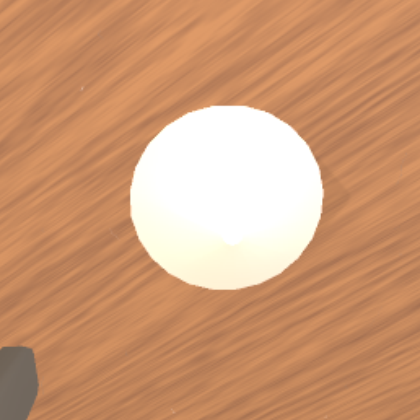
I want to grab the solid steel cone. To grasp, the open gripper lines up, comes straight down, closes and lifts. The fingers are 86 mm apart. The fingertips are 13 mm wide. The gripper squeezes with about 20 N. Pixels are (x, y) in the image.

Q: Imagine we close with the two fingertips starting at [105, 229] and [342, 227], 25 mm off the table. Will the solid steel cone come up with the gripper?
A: No
